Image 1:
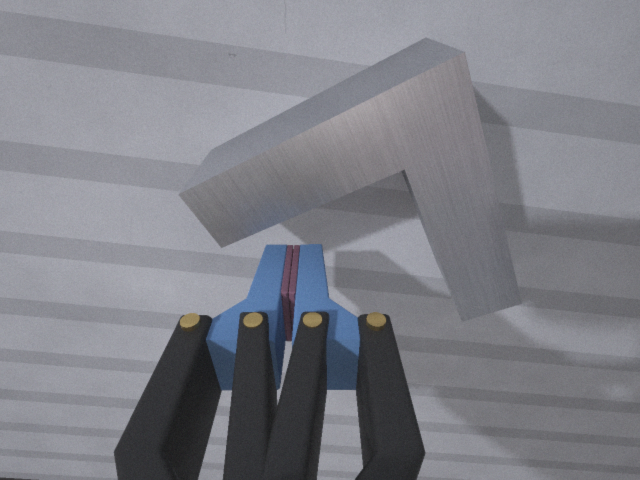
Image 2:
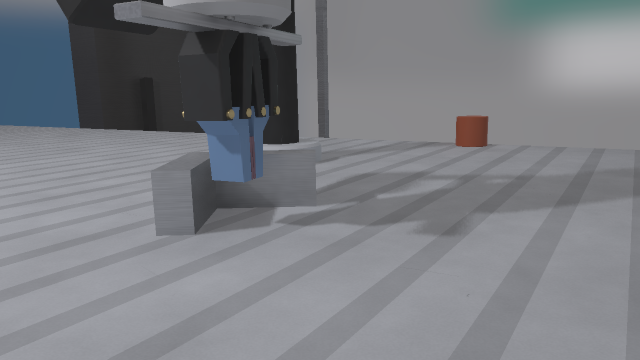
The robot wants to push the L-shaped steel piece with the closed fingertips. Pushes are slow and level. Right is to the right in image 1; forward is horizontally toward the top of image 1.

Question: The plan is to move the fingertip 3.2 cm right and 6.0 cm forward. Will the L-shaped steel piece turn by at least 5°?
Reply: Yes

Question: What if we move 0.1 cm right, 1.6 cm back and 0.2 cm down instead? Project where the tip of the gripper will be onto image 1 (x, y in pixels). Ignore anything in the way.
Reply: [301, 298]

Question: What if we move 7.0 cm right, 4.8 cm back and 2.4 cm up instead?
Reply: [490, 413]

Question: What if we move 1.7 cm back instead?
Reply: [297, 305]
